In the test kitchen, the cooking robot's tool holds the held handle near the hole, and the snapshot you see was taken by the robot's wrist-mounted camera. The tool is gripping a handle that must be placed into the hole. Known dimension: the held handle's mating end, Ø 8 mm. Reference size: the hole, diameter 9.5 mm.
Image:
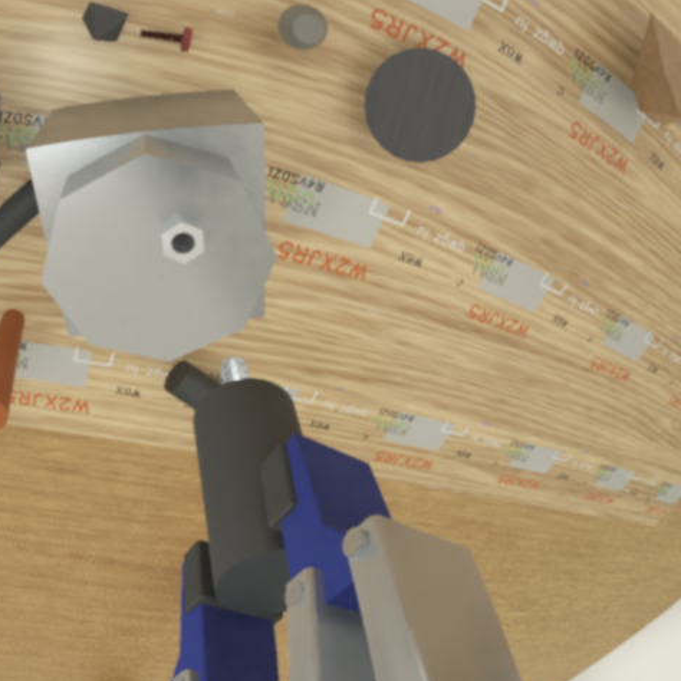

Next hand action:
Move the handle 8.8 mm to the left and 10.5 mm toward the viewer. Then guide it straight in.
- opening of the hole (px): (183, 243)
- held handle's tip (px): (233, 366)
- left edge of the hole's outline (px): (171, 245)
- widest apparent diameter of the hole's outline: 24 px
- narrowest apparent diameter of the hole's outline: 21 px
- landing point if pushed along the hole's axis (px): (209, 262)
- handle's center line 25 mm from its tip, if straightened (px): (245, 423)
